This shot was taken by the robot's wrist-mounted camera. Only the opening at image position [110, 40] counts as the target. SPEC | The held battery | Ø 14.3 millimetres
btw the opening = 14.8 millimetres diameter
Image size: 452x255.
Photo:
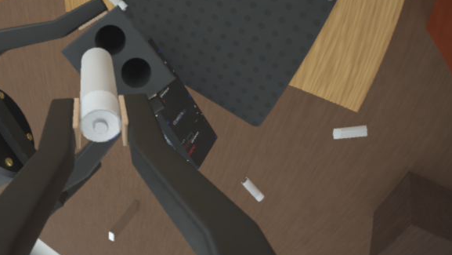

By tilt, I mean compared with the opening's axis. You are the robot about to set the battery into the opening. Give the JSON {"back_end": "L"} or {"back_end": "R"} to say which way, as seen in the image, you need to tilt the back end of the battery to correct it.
{"back_end": "L"}
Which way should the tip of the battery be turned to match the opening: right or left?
Right
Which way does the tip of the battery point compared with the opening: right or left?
Left
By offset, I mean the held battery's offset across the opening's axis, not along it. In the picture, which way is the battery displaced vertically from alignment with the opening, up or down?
Down
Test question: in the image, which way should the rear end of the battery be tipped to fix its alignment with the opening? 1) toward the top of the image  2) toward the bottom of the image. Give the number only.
1
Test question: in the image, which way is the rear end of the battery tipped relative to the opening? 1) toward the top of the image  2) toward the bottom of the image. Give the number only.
2
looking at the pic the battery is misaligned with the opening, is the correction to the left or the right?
to the right
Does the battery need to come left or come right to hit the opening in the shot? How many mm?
Right, 6.3 mm
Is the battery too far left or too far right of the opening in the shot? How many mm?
Left, 6.3 mm
